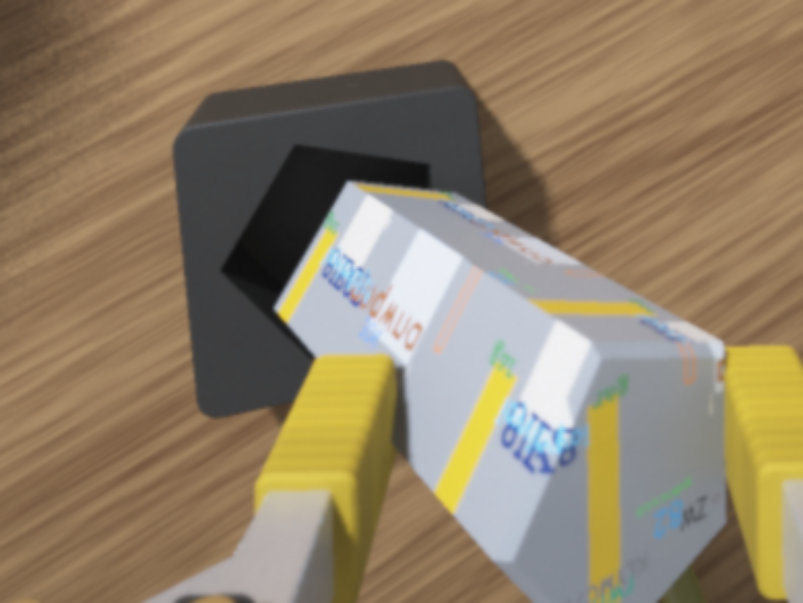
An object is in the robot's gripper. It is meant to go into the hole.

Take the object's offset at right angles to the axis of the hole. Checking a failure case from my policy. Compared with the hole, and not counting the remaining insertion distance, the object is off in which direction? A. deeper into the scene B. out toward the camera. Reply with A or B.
A
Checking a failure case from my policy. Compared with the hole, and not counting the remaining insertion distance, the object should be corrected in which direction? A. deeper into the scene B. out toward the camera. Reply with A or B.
B
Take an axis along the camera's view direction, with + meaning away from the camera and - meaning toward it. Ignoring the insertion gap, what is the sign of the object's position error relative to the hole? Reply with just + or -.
+
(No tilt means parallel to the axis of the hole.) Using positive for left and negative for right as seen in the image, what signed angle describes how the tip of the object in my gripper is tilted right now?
23°
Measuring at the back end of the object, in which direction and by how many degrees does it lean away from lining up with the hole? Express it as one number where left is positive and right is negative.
-23°
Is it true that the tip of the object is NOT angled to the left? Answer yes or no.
no
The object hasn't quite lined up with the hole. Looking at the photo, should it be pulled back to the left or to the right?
It should be pulled back to the left.
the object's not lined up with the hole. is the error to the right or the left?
to the right
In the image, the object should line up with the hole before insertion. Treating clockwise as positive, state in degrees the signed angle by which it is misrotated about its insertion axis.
+4°
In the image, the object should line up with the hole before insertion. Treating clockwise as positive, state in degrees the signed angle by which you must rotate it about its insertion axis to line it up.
-4°
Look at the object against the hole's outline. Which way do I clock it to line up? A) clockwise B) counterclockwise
B
